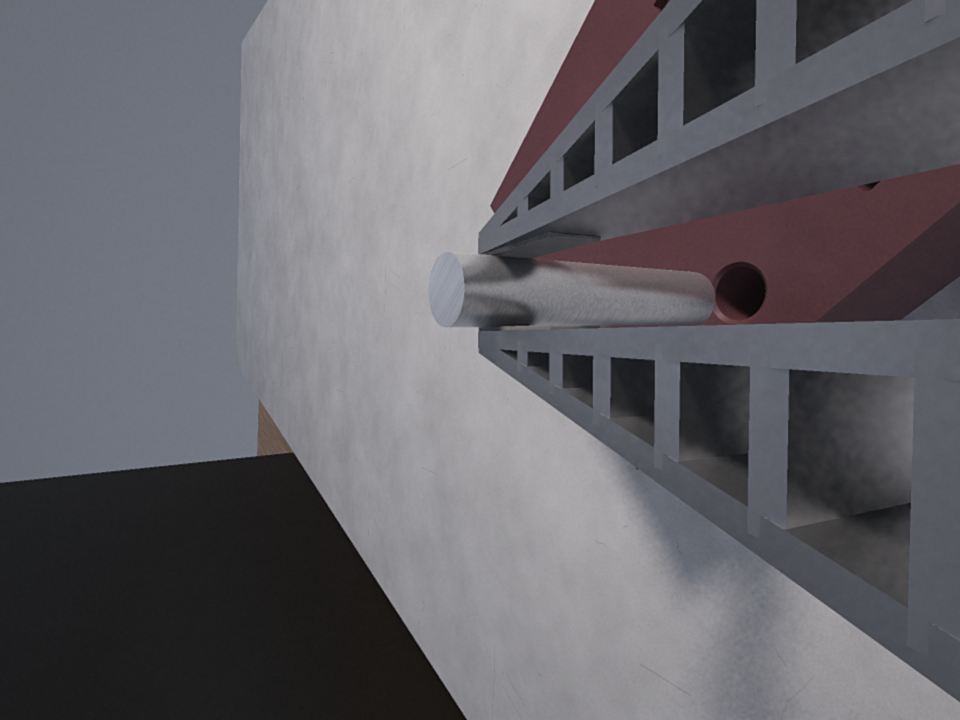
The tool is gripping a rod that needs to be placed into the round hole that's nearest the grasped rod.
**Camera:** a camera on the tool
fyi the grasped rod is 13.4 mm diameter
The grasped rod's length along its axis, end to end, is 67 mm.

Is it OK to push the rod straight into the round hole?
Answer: Not yet. Move the rod 2.5 mm up in the image and 0.6 mm away from the camera. Then push it straight in.
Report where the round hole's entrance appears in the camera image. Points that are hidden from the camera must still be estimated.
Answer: (737, 293)
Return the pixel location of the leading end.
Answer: (690, 299)
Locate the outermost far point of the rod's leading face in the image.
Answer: (668, 298)
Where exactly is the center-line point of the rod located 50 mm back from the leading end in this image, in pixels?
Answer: (524, 293)
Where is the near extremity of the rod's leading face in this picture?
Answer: (714, 301)
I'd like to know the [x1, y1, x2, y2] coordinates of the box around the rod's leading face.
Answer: [667, 272, 715, 327]
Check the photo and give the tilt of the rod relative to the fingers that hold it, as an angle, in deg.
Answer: 83 deg
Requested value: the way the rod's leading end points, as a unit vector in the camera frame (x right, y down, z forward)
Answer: [0.85, -0.03, 0.52]
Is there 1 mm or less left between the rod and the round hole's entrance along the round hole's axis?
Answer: No
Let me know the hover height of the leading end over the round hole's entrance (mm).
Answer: 19.2 mm
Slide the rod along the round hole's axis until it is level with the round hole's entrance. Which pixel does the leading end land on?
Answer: (738, 302)
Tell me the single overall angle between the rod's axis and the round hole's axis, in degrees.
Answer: 1 deg
